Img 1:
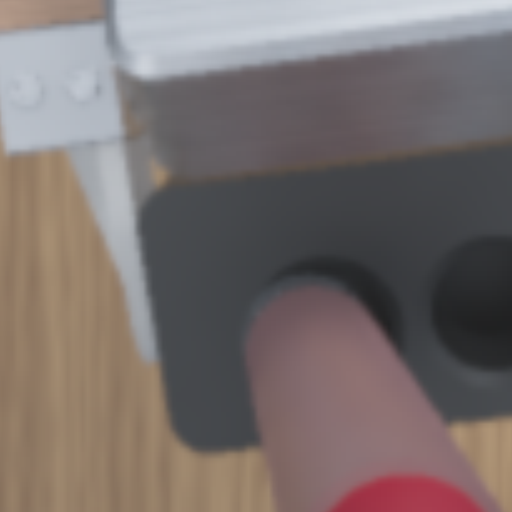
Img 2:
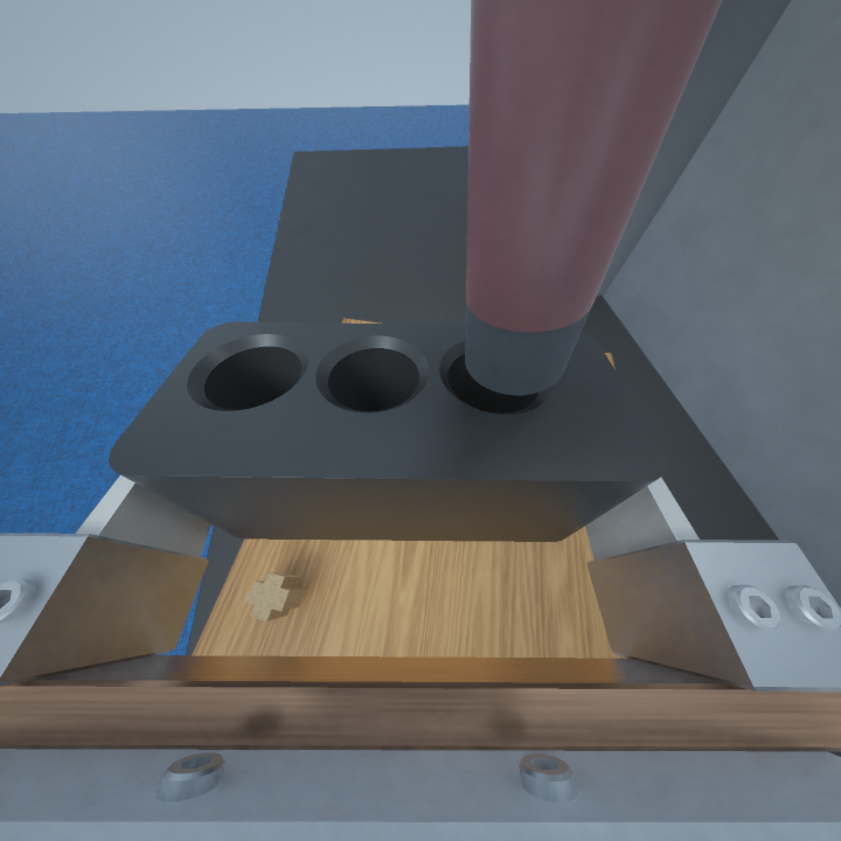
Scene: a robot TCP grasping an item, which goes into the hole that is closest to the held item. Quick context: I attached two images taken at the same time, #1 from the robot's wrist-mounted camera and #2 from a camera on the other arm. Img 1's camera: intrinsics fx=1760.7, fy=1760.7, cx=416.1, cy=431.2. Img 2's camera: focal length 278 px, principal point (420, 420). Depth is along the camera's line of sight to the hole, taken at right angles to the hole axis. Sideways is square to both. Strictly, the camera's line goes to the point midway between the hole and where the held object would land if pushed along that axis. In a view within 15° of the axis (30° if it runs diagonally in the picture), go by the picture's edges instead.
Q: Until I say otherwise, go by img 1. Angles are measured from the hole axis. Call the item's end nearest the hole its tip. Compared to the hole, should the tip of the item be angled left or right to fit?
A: Right.
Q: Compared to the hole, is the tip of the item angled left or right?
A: Left.
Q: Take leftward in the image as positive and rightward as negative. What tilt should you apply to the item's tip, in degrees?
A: -7°
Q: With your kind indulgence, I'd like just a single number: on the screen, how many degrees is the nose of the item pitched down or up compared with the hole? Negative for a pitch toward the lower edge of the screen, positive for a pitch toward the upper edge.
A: -4°
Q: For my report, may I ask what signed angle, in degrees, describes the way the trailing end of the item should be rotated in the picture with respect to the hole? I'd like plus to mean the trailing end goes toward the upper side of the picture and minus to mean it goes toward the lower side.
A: -4°
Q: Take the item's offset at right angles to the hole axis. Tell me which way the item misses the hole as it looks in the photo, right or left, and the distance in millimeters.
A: Left, 2.7 millimeters
